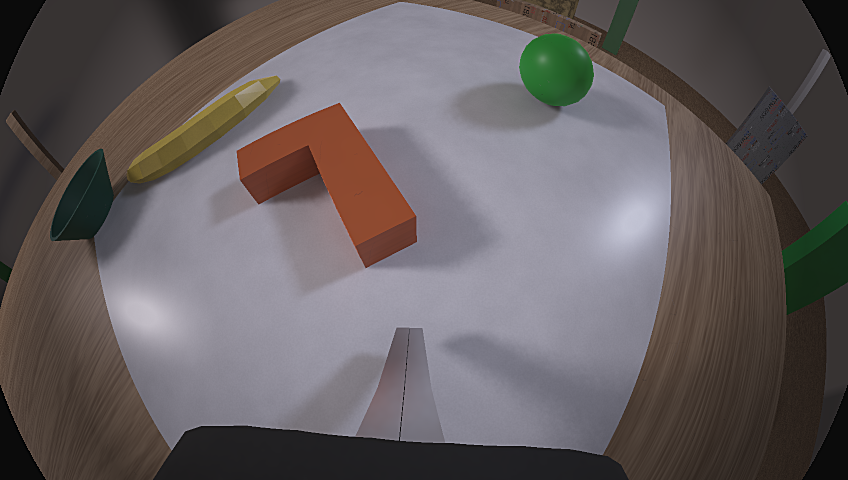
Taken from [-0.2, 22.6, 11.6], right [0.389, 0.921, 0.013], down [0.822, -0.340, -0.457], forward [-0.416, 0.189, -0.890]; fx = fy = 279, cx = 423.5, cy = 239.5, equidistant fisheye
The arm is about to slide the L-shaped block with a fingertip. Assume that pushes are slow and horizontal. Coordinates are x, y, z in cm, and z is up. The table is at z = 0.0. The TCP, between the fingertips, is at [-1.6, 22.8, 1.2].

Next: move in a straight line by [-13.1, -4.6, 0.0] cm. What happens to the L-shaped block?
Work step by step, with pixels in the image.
The push goes from [409, 334] to [263, 146].
In the image, it goes mostly up.
The center of mass is at [324, 168].
The push's line passes left of the center of mass.
Pushing up, left of the center of mass, turns it clockwise.
Answer: It slides, and turns clockwise by about 35° (seen from above).

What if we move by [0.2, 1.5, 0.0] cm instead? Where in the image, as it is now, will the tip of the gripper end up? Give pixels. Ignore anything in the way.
[449, 322]

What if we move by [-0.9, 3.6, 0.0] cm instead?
[483, 277]

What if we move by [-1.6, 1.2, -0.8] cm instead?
[422, 290]
